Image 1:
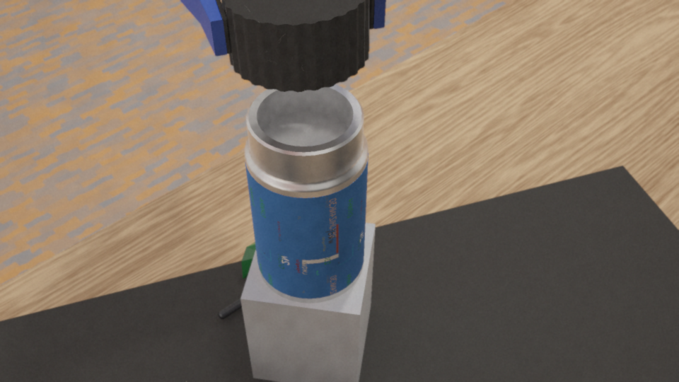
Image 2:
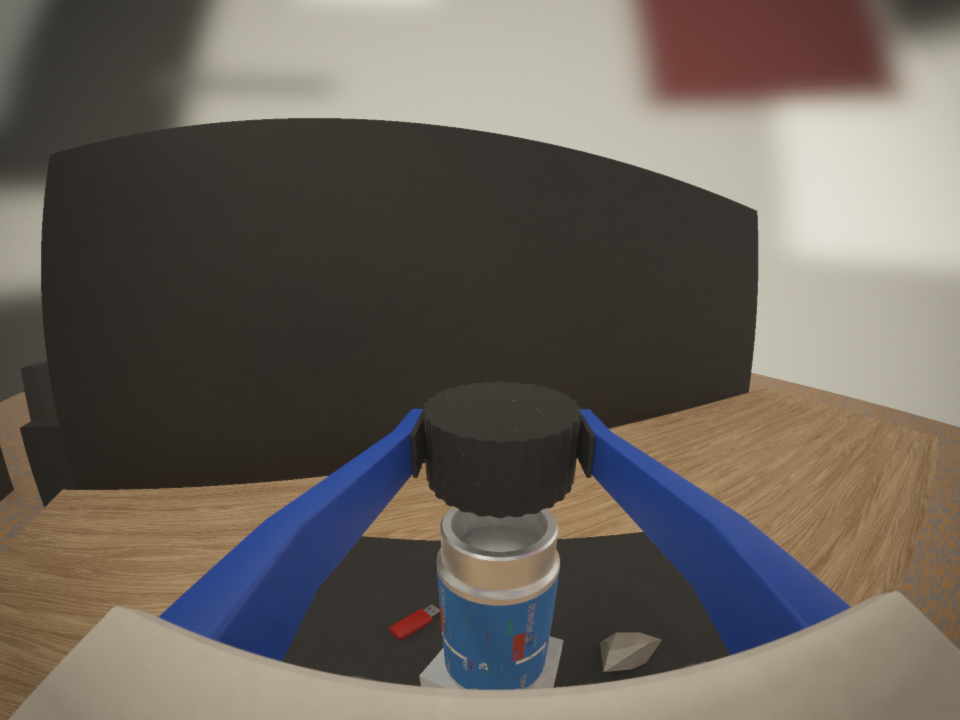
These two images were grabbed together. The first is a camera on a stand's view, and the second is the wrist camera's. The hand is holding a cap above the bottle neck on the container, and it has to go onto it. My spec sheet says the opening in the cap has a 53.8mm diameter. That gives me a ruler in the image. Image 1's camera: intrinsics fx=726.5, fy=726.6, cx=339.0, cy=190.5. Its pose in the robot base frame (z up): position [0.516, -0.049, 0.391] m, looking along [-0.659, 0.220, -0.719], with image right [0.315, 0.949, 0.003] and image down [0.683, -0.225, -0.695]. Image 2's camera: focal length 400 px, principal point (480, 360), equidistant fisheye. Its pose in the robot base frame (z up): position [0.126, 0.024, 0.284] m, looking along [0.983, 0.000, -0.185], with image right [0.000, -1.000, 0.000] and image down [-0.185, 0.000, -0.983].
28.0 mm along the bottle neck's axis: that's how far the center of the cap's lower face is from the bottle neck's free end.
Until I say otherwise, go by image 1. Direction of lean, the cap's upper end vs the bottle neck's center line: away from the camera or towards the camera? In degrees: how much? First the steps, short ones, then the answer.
If it were straight, the cap would be seen about 55° from end-on
It's seen about 59° from end-on
Its upper end leans 59 - 55 = 4° away from the camera, so its leading end points towards the camera
Answer: away, 4 degrees
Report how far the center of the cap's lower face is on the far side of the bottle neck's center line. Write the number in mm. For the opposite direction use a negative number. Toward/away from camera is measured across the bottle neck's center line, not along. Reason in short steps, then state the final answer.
Image 1: leading end at (299, 52), bottle neck at (305, 113)
Image 2: leading end at (500, 473), bottle neck at (499, 522)
Let g be the gap along the axis, d the offset away from image 1's camera, and s the offset to the right in image 1
s ≈ -1.2 mm
In image 1 it looks 25.5 mm out along the axis: 0.77 g + 0.64 d = 25.5
In image 2 it looks 19.7 mm out along the axis: 0.83 g - 0.55 d + 0.11 s = 19.7
Solving: g = 28.0 mm, d = 6.2 mm
Answer: 6.2
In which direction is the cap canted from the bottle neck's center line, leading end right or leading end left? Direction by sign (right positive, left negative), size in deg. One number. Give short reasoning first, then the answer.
Leading end at (299, 52)
20 mm back along its center line: (296, 9)
If it were straight, that would be at (297, 11)
The difference has a component of 1.0 px left
At about 2.5 px/mm, that's 1.0 / 2.5 = 0.4 mm
Its upper end leans asin(0.4 / 20) = 1° that way, so its leading end points right
Answer: 1
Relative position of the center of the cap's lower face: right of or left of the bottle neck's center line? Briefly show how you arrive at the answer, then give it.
Leading end at (299, 52), bottle neck at (305, 113)
Gap along the axis ≈ 28.0 mm
Pushed straight on, it lands at (301, 104)
Its miss has a component of 2.8 px left
Scale that way ≈ 2.25 px/mm
Offset = 2.8 / 2.25 = 1.2 mm
Answer: left
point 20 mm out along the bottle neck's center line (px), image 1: (303, 77)
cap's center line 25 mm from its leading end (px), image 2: (501, 416)
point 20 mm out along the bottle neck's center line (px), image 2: (500, 483)
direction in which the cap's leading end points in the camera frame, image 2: [0.00, 0.97, 0.26]
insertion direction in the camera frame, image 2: [0.00, 0.98, 0.19]
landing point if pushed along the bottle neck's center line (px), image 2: (499, 530)
